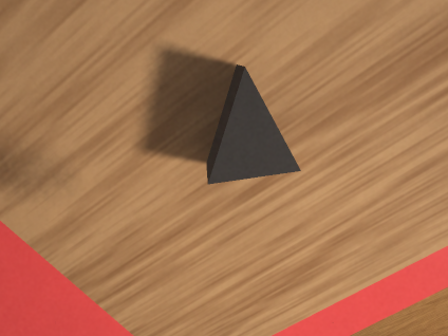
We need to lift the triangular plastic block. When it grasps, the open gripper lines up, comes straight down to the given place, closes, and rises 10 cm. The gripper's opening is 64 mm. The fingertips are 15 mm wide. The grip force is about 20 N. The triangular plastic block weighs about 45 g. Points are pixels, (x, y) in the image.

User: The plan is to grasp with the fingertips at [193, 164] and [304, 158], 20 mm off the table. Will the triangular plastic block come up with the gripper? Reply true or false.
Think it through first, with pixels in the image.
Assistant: Way in: clear.
The fingers overlap it by 18 mm from their tips.
Width at the pads: 48 mm
Once gripped, the pads press on it about 10° from head-on.
Weight: about 45 g
Center of mass: [246, 136], 15 mm horizontally from the middle of where it's gripped
The pads can hold that.
Answer: true
